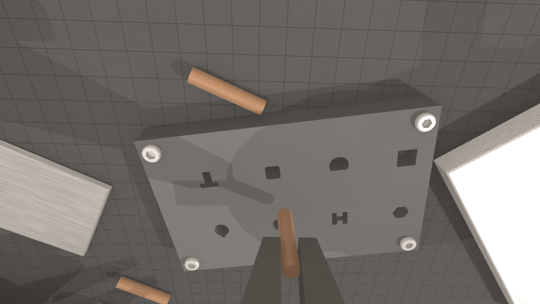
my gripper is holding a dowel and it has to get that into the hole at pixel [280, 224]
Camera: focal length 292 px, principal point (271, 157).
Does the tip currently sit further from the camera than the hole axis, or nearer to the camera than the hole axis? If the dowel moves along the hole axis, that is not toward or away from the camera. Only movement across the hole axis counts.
Nearer
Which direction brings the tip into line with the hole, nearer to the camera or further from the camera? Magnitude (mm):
Further, 11 mm
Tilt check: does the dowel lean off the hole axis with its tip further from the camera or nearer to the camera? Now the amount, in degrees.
Further, 1°
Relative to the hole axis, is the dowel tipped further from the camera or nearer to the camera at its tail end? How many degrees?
Nearer, 1°
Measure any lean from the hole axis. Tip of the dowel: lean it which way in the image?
Right
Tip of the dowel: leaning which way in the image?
Left
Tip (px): (284, 214)
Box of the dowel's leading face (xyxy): [277, 208, 291, 219]
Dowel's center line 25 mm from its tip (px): (290, 262)
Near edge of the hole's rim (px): (279, 218)
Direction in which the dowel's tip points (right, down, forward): [-0.04, -0.47, 0.88]
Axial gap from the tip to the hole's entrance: 6 mm
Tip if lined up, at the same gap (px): (280, 234)
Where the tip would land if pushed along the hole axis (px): (283, 204)
